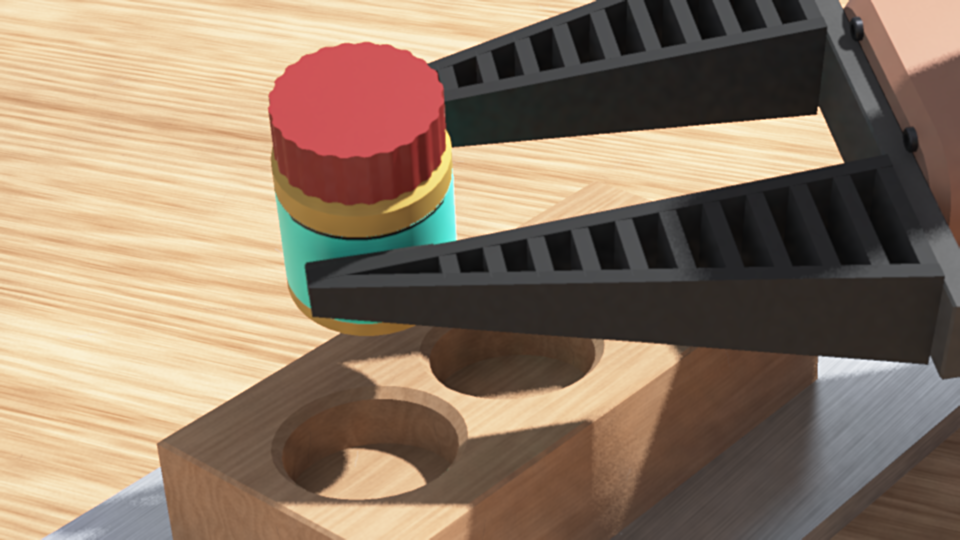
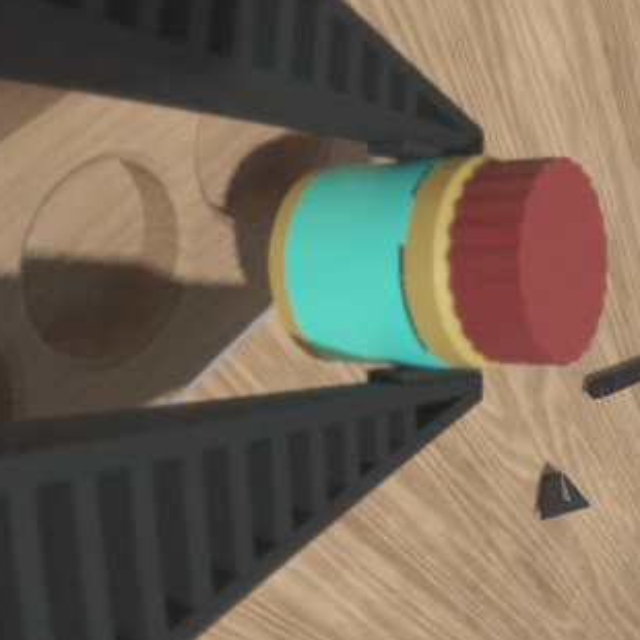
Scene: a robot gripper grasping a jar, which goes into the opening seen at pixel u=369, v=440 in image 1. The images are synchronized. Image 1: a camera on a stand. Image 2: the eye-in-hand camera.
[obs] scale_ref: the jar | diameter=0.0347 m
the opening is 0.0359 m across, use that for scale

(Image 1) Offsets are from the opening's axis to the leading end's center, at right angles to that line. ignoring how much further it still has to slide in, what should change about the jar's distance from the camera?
make it closer

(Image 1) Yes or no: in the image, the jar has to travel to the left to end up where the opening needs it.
Yes

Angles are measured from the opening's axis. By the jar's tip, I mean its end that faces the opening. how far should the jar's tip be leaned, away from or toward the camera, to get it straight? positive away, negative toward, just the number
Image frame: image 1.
-16°

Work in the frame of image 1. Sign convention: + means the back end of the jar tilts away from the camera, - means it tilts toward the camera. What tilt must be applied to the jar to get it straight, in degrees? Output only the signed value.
+16

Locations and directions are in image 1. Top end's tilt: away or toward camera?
toward
